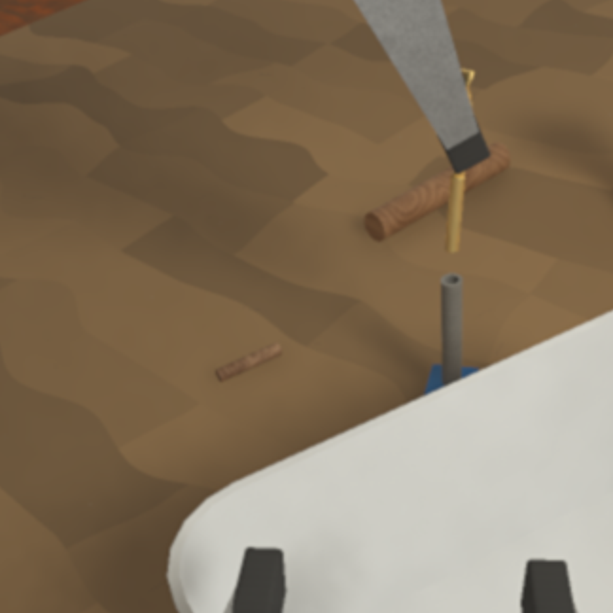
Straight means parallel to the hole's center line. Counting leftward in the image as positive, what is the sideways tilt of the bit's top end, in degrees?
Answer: -5°
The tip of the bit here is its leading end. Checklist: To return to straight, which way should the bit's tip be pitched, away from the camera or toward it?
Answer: The tip should be pitched 7° away from the camera.
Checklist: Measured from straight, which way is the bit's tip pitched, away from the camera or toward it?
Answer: The tip is pitched 7° toward the camera.
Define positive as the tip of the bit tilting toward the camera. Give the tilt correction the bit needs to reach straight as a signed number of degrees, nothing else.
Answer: -7
